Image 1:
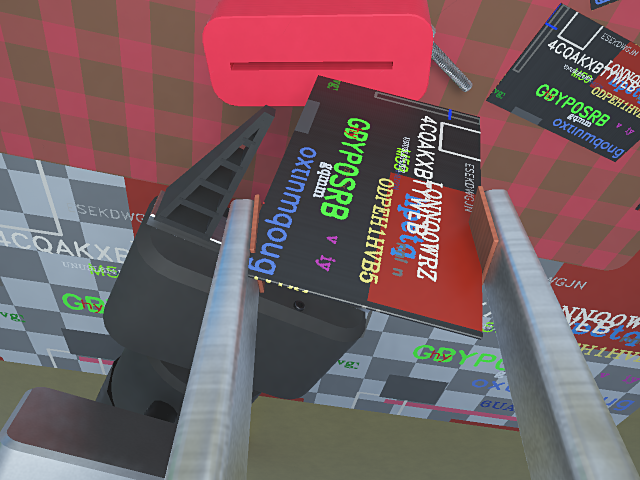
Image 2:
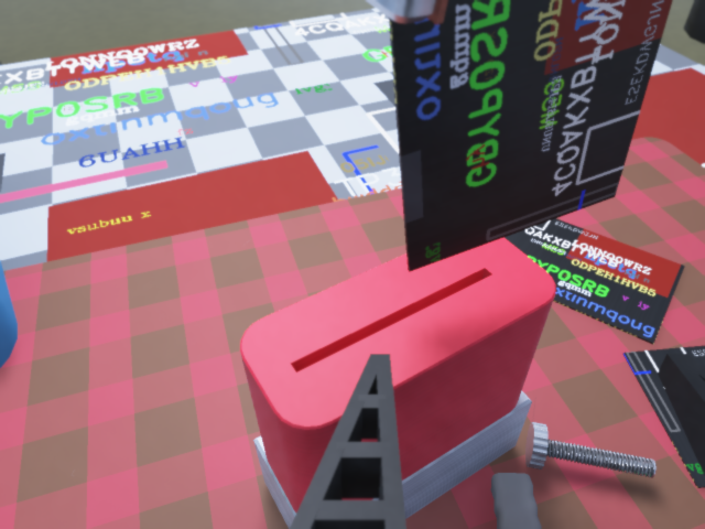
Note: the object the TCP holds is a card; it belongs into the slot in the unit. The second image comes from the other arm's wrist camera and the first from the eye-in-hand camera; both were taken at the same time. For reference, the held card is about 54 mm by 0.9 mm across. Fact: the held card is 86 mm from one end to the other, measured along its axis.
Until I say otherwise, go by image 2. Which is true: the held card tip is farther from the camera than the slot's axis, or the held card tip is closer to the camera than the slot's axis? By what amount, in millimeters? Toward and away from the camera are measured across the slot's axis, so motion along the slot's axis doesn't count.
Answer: farther, 18.9 mm
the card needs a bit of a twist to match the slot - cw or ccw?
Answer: ccw
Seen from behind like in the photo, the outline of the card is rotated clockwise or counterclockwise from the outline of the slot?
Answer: clockwise
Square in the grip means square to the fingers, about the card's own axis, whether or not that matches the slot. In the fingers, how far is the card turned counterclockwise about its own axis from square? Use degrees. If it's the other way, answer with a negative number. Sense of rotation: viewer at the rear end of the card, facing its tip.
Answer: -12
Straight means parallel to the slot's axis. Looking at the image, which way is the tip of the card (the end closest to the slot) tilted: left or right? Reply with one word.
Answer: right
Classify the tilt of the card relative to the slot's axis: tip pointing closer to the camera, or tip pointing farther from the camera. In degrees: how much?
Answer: farther, 5°
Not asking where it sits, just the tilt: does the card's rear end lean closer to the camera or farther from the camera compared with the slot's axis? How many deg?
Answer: closer, 5°
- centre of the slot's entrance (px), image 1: (310, 65)
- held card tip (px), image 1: (398, 96)
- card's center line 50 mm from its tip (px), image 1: (378, 196)
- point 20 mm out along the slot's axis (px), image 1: (305, 95)
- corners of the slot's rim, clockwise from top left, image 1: (229, 62), (393, 61), (392, 69), (231, 70)
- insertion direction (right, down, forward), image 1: [0.07, -0.71, 0.70]
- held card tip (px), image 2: (514, 232)
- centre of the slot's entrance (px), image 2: (398, 315)
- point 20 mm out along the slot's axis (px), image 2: (403, 253)
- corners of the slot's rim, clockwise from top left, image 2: (290, 363), (484, 267), (492, 274), (296, 372)
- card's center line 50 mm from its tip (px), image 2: (540, 21)
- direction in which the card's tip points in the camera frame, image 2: [0.12, 0.67, 0.73]
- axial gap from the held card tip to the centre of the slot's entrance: 14.5 mm
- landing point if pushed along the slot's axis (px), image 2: (503, 276)
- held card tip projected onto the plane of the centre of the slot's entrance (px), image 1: (397, 75)
